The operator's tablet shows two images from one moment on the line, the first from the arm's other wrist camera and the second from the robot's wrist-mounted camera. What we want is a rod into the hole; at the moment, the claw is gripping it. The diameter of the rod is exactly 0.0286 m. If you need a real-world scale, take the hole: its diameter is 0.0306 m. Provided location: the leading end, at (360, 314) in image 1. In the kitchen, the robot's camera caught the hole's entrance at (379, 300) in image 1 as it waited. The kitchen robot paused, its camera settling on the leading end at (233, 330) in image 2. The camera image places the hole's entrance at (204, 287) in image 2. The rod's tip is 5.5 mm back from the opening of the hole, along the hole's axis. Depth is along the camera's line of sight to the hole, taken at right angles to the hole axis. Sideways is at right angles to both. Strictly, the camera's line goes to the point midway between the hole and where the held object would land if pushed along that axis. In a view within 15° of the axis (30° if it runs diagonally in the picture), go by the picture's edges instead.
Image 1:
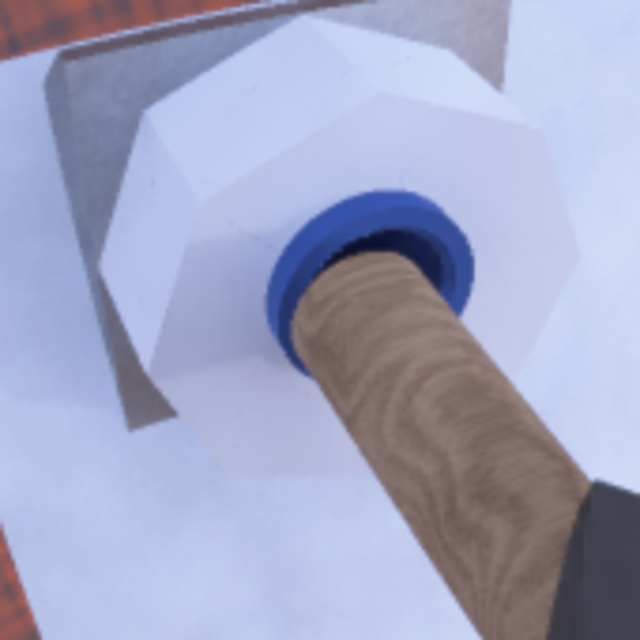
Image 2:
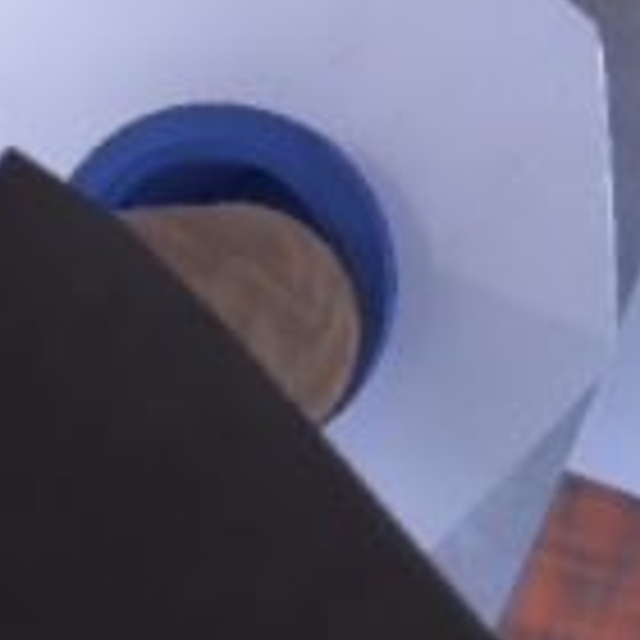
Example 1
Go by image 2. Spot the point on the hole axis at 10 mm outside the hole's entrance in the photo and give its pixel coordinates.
(176, 293)
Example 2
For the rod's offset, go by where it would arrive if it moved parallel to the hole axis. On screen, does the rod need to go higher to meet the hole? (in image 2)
Yes
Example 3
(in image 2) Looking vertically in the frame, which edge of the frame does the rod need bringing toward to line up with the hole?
The top edge
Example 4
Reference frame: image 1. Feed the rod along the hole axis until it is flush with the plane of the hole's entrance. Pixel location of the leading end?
(349, 299)
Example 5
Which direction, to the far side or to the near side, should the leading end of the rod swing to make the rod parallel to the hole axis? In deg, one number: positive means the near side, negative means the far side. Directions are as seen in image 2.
0
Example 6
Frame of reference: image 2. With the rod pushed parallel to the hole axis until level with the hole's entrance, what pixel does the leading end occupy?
(247, 325)
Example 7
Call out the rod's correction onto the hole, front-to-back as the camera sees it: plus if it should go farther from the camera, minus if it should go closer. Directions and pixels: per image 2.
+3.8 mm
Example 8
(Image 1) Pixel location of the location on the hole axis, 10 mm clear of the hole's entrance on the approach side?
(400, 328)
